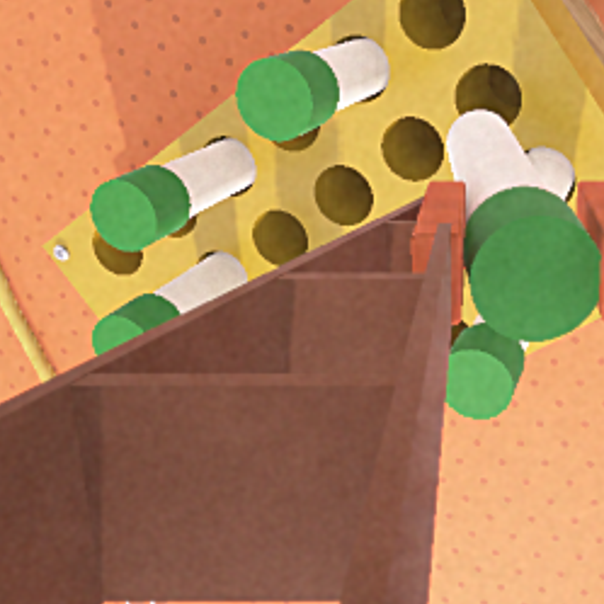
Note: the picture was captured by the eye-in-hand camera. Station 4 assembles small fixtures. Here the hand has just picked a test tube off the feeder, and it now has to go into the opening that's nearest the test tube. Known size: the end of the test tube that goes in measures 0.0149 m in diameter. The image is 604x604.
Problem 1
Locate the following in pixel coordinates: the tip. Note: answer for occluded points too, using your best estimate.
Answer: (479, 141)

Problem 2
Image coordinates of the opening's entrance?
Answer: (487, 98)

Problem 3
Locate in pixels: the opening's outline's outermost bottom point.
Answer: (487, 132)

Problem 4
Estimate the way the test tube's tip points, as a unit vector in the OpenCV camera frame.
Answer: [-0.10, -0.32, 0.94]

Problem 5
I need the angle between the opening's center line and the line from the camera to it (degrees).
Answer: 17°

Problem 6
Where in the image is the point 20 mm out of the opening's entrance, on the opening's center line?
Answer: (467, 113)

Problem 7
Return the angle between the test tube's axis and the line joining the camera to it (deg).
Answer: 13°

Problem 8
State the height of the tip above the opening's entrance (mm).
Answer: 26.6 mm

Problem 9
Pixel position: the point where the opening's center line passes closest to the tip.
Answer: (460, 118)

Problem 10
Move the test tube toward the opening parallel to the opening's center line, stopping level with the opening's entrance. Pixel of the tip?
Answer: (504, 119)

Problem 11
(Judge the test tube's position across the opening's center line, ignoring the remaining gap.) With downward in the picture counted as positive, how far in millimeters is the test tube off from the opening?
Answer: +5.1 mm

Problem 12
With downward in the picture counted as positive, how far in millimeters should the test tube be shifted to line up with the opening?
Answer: -5.1 mm

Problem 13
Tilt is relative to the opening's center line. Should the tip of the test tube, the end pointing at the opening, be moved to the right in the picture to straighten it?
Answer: Yes

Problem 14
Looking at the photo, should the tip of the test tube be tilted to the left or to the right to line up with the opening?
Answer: To the right.

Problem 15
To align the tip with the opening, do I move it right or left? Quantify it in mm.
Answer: Left, 4.4 mm

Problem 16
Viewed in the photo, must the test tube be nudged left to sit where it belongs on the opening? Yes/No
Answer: Yes
